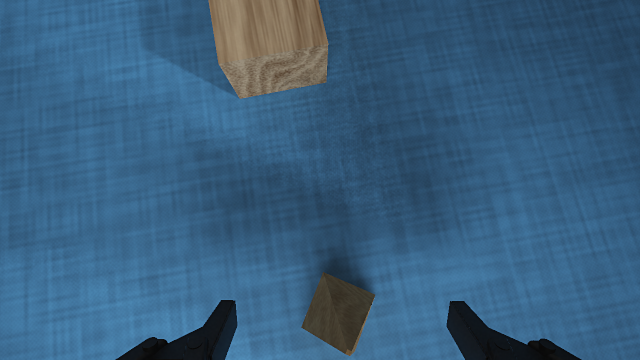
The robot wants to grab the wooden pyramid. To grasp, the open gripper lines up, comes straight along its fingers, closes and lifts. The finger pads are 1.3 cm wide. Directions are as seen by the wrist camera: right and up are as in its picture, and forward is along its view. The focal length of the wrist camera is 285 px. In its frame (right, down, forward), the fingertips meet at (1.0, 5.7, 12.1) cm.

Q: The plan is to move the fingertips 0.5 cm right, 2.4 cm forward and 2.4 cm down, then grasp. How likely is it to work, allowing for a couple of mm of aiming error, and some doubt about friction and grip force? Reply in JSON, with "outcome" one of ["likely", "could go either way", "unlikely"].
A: {"outcome": "likely"}
